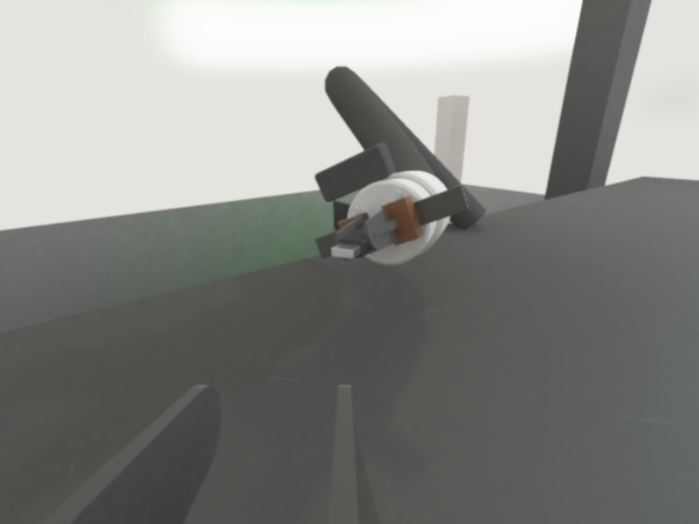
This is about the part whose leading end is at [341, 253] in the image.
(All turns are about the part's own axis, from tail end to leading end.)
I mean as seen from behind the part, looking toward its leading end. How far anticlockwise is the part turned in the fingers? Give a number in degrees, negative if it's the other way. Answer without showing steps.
23

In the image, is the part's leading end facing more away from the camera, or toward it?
Toward

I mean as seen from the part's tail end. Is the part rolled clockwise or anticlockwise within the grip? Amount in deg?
23 degrees anticlockwise

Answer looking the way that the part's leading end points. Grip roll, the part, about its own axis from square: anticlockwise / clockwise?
Anticlockwise
